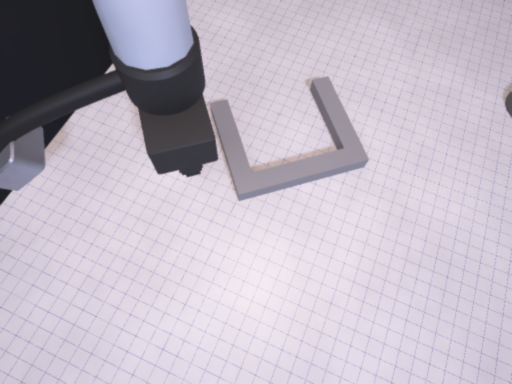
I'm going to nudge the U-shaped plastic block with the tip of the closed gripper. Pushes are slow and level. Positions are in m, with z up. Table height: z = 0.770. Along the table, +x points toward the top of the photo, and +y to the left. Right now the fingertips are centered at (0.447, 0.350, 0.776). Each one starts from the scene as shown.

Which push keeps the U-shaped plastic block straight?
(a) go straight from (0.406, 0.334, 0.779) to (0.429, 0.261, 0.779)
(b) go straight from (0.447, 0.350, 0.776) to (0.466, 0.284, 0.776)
(b)

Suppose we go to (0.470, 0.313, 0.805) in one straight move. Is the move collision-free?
Yes

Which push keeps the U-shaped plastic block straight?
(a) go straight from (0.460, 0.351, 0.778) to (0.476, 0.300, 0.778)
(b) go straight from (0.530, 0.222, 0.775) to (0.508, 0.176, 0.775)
(a)

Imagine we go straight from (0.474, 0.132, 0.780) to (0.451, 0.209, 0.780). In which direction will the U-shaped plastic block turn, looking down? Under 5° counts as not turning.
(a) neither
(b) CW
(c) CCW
b

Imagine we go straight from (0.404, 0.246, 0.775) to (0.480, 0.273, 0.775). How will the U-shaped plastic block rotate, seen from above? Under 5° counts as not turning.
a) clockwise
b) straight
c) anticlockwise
a

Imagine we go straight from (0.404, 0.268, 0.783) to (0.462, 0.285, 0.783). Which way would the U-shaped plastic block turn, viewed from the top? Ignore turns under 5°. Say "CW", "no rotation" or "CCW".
CW

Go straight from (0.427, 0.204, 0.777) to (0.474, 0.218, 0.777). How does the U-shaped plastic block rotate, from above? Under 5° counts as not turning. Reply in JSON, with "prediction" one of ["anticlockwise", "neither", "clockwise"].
{"prediction": "anticlockwise"}

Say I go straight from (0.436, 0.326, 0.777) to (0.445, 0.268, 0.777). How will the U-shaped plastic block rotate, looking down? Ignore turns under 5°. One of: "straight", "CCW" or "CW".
CCW

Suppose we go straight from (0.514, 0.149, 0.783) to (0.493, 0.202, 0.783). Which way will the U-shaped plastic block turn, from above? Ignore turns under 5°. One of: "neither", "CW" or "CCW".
neither

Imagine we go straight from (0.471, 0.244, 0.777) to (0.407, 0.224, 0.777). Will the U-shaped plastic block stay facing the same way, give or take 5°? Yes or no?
Yes

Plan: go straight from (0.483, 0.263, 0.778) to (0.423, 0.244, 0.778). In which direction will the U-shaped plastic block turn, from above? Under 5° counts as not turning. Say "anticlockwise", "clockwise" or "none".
anticlockwise

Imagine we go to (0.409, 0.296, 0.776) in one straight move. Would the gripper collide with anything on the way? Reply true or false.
true

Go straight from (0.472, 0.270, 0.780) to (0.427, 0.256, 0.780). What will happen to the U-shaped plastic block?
It slides, and turns counterclockwise by about 10° (seen from above).

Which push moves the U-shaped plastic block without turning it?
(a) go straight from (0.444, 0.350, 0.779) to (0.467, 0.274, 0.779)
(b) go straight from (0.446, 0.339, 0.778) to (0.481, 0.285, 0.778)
(a)
